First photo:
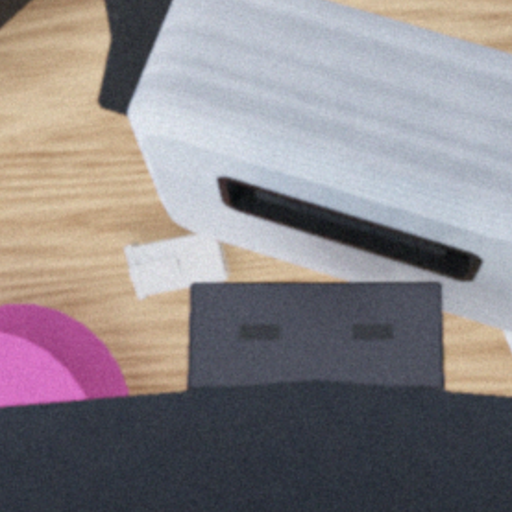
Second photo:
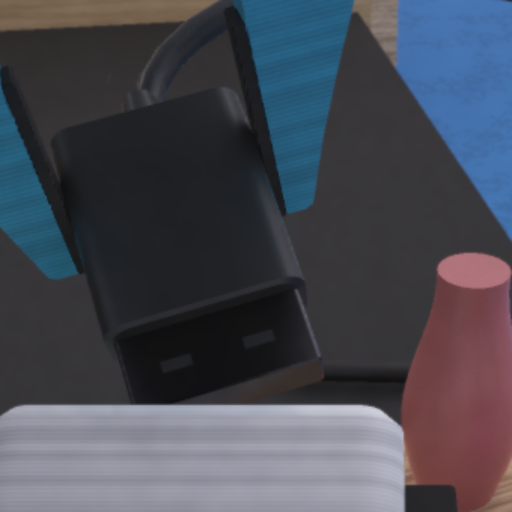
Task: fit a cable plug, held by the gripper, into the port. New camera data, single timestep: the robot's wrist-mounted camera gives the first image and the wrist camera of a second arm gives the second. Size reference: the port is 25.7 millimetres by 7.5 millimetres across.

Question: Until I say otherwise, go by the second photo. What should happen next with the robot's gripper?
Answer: Swing the cable plug's rear end 18.0 degrees right and 3.6 degrees toward the camera, pivoting on its tip. Move the cable plug 2 mm left and 3 mm toward the camera. Then guide it straight in.
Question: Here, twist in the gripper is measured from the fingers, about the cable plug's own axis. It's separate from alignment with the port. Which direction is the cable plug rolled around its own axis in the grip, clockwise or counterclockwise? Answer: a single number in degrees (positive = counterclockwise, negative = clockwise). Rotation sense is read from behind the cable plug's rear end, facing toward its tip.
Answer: 0.0
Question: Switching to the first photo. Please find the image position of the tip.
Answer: [316, 290]
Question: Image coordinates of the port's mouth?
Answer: [347, 230]
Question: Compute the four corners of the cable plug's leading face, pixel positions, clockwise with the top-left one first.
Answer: [189, 281], [443, 281], [435, 299], [197, 299]
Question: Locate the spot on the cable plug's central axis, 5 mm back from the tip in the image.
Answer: [316, 337]
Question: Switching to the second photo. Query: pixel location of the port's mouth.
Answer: [217, 434]
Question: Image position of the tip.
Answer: [232, 396]
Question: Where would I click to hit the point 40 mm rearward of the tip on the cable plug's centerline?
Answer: [155, 153]
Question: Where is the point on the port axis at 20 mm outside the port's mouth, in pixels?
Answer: [224, 293]
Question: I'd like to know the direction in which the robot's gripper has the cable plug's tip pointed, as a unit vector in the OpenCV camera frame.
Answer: [0.31, 0.90, -0.29]
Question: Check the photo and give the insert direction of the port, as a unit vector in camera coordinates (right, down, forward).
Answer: [0.00, 0.96, -0.29]
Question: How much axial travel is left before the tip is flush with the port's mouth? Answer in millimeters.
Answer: 6 mm
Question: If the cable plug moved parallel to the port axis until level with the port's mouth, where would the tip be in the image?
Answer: [230, 441]
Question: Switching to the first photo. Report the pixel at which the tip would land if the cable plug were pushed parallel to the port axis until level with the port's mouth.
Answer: [335, 235]
